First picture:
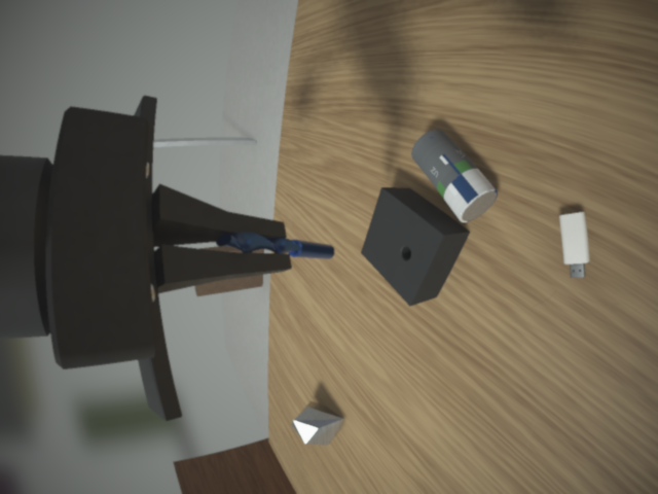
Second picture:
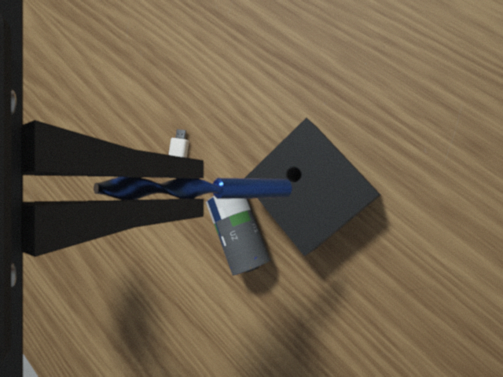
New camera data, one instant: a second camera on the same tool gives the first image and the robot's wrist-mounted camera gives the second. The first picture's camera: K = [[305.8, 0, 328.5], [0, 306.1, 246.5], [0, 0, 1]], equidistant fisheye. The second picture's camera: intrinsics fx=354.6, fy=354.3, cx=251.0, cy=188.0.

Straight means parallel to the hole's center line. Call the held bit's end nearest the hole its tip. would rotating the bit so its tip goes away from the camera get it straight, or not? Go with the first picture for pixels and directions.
no
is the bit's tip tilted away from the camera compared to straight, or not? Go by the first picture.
yes
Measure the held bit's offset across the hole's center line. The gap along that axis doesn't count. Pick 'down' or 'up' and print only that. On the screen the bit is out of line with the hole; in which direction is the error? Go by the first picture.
up
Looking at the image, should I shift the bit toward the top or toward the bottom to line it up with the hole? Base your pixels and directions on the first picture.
Shift it toward the bottom of the image.
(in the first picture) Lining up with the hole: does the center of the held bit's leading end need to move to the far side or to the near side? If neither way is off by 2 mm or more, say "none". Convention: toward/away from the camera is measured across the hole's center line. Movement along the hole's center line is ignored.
near side
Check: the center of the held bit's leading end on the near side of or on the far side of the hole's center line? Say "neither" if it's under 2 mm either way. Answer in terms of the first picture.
far side
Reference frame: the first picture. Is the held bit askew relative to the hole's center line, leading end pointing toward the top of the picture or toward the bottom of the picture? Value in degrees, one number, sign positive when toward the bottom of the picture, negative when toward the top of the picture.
6
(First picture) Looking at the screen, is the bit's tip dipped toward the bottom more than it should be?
Yes
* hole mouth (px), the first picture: [405, 253]
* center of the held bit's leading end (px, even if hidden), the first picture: [328, 251]
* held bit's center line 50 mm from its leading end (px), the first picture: [272, 245]
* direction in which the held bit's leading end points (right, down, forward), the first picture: [0.46, 0.06, 0.89]
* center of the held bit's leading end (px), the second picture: [287, 188]
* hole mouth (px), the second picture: [293, 174]
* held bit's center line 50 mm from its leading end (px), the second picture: [177, 188]
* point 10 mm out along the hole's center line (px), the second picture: [288, 173]
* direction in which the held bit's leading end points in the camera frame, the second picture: [0.83, 0.00, 0.55]
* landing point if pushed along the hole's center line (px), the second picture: [311, 190]
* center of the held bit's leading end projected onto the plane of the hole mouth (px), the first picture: [391, 243]
